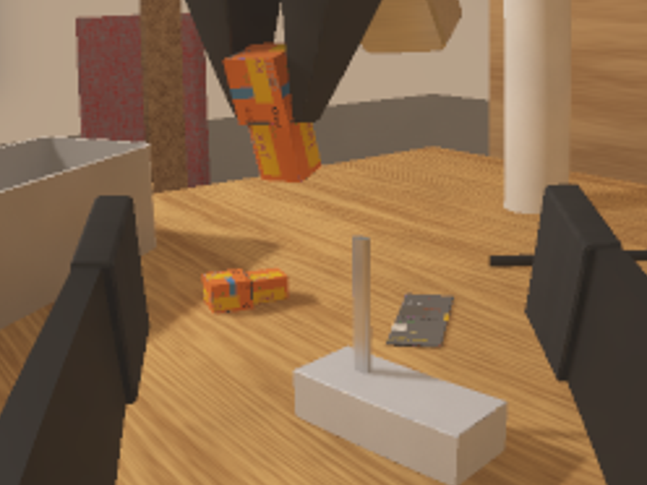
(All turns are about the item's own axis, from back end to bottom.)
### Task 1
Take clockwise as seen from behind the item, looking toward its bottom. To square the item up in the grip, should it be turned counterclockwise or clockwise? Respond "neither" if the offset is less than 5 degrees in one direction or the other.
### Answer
neither
